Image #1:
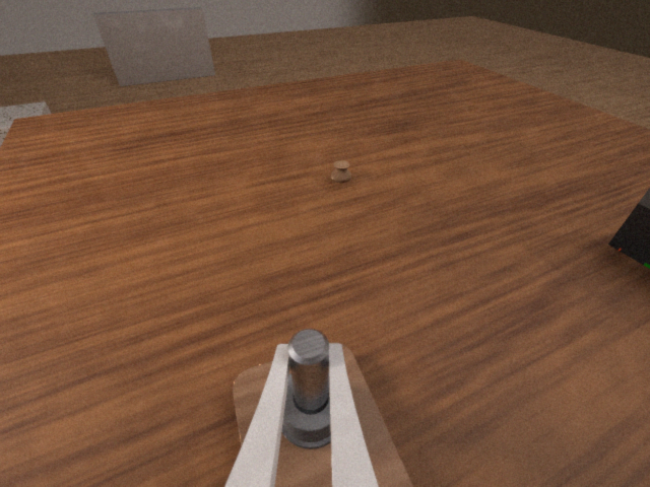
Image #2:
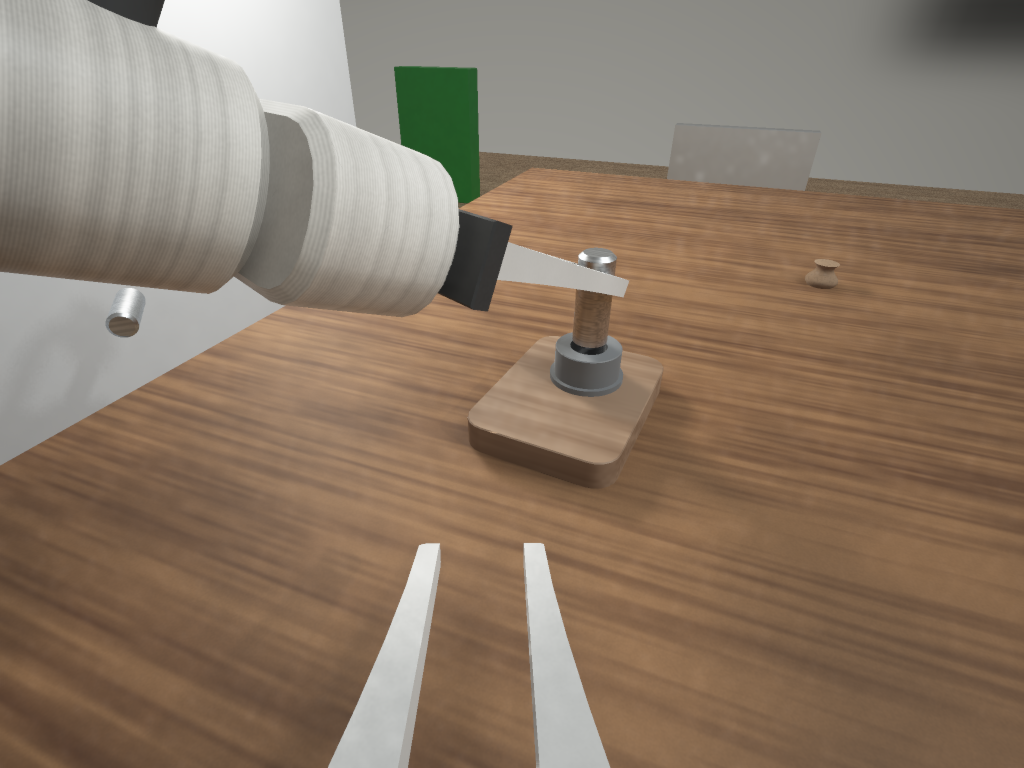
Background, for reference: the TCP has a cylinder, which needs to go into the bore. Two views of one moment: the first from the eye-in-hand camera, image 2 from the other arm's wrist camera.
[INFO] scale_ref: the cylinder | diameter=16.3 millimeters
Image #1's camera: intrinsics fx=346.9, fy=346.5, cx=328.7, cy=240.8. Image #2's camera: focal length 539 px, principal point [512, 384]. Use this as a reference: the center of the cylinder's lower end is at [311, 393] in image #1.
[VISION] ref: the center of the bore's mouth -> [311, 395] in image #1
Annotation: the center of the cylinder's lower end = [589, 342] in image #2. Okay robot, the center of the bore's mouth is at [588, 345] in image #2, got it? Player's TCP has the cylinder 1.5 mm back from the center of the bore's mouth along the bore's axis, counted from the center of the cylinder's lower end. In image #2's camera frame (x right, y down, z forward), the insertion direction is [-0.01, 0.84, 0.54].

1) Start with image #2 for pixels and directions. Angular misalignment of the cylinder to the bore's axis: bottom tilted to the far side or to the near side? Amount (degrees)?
0.0°
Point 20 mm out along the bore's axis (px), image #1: [310, 375]
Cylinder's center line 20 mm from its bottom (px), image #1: [310, 373]
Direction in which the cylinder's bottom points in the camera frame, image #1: [-0.01, 0.75, 0.66]
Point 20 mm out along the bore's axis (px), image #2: [592, 306]
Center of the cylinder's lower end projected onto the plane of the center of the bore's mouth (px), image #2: [589, 345]
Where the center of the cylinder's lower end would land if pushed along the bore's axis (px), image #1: [311, 395]
